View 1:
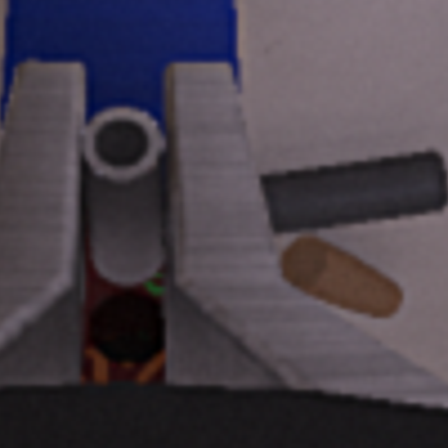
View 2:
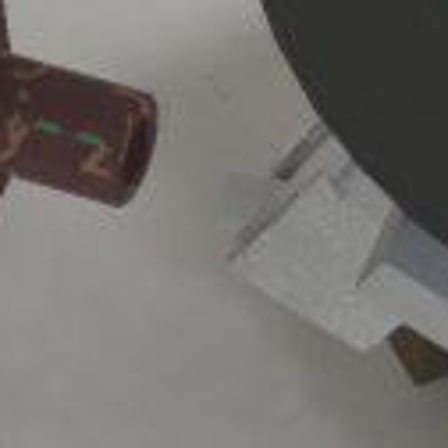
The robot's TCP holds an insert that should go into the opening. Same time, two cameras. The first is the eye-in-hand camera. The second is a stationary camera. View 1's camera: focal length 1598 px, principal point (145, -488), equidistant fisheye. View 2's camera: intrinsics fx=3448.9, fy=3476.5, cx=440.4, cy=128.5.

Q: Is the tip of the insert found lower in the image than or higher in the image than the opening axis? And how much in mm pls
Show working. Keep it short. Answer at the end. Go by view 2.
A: Tip at (227, 196), opening at (137, 151)
Gap along the axis ≈ 10.0 mm
Pushed straight in, it lands at (139, 170)
Its miss has a component of 17.8 px toward the bottom of the picture
Scale that way ≈ 9.54 px/mm
Offset = 17.8 / 9.54 = 1.9 mm
So: 1.9 mm lower
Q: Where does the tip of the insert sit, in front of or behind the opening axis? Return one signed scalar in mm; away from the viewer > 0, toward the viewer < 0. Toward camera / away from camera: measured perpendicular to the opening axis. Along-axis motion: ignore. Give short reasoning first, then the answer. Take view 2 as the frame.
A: View 2: tip at (227, 196), opening at (137, 151)
View 1: tip at (127, 251), opening at (129, 327)
Let g be the gap along the axis, d the offset away from view 2's camera, and s the offset downward in view 2
s ≈ 1.9 mm
In view 2 it looks 10.4 mm out along the axis: 0.96 g + 0.28 d = 10.4
In view 1 it looks 6.7 mm out along the axis: 0.35 g + 0.76 d + 0.54 s = 6.7
Solving: g = 10.0 mm, d = 2.9 mm
So: 2.9
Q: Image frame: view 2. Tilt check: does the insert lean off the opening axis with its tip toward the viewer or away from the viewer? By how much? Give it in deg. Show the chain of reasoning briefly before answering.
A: If it were straight, the insert would be seen about 75° from end-on
It's seen about 75° from end-on
Its rear end leans 75 - 75 = 0°
So: 0 degrees
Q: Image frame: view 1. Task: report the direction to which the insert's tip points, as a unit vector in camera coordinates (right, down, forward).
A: [0.01, 0.75, 0.66]
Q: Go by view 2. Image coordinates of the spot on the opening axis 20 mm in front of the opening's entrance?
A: (314, 203)
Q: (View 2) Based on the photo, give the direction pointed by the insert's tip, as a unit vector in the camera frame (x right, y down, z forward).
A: [-0.95, -0.24, 0.20]
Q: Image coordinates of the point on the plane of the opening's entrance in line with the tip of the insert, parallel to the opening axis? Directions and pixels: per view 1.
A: (127, 292)
